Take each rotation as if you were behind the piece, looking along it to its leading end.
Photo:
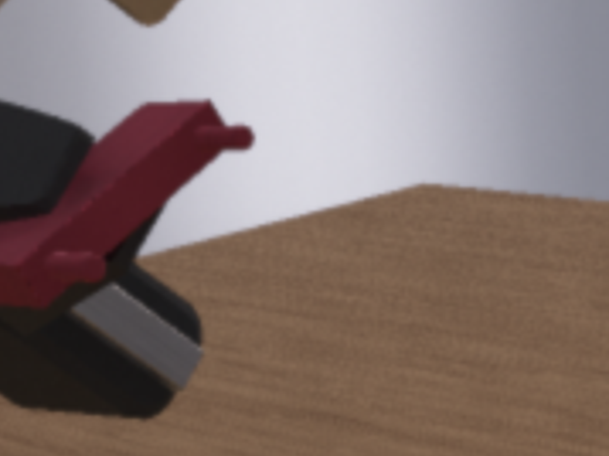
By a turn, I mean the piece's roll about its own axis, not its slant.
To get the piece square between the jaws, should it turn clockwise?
yes
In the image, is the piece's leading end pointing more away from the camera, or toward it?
toward
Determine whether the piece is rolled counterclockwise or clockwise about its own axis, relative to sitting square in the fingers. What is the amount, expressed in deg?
counterclockwise, 19.1°
